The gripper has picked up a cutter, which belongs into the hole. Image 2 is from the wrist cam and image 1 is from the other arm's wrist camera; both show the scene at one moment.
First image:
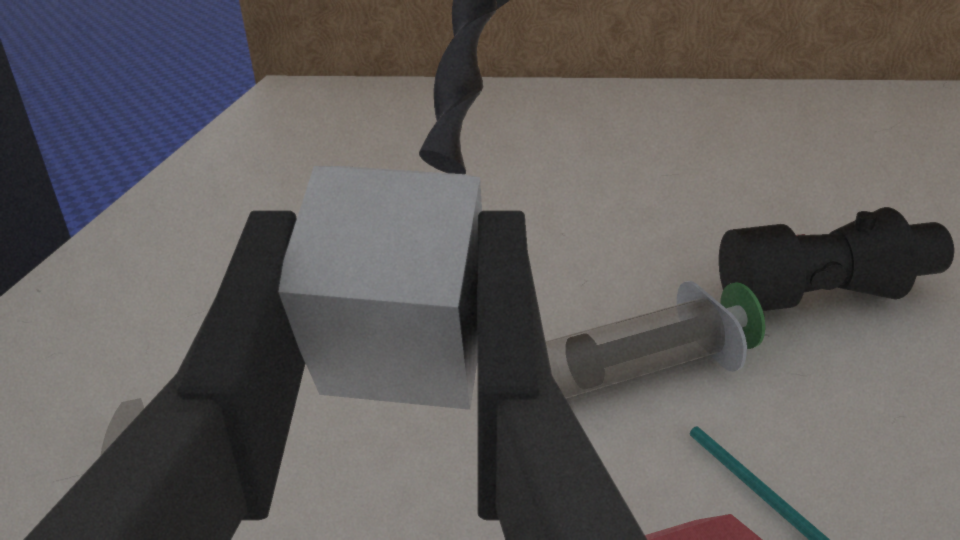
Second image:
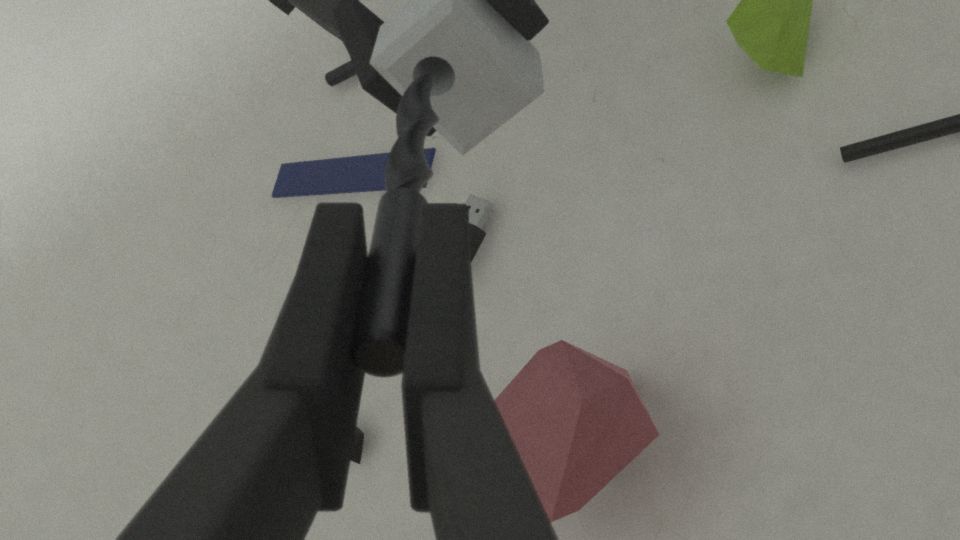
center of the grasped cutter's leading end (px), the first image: (442,163)
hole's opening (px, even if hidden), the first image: (425,205)
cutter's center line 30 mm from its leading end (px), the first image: (470,27)
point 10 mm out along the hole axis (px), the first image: (436,152)
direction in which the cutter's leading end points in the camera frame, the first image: [-0.13, 0.82, -0.56]
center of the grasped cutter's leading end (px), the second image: (421,91)
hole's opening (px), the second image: (433,76)
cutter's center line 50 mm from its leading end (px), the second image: (398,243)
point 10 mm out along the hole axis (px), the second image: (430,98)
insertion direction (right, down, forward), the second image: [0.01, -0.60, 0.80]
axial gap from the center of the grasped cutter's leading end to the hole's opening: 7.0 mm
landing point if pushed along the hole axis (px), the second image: (424,76)
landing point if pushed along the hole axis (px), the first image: (435,200)
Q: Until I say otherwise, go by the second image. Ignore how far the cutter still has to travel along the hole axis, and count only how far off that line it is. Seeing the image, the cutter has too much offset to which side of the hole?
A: The left
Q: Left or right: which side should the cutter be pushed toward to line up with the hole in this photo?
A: right
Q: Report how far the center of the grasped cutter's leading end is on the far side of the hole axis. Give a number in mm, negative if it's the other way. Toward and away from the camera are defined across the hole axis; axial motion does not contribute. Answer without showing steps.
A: 0.3
